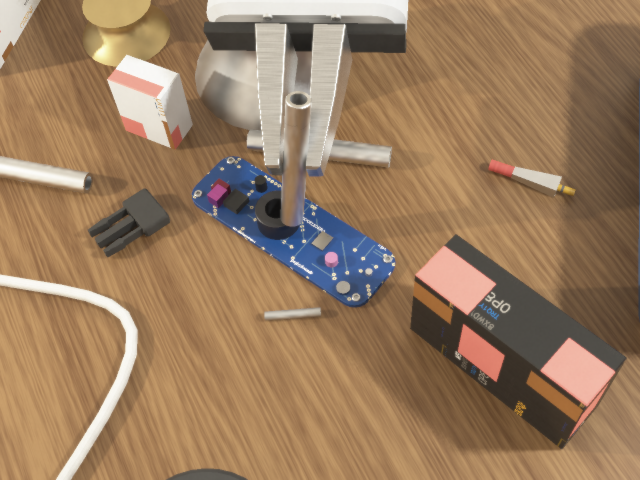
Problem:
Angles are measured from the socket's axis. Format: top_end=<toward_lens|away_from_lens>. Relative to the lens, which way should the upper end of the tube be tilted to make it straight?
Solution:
top_end=toward_lens

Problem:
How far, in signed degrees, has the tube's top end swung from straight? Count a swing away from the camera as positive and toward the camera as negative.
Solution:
+9°

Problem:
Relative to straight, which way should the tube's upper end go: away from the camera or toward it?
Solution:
Its upper end should go toward the camera.

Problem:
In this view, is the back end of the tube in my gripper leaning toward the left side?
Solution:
No

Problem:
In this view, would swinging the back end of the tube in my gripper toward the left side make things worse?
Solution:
No

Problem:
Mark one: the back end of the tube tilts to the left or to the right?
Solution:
right

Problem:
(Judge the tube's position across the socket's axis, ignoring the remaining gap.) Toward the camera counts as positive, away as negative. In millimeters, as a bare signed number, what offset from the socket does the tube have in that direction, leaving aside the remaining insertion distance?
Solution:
8.2

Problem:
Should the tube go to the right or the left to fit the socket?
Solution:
It should go to the left.
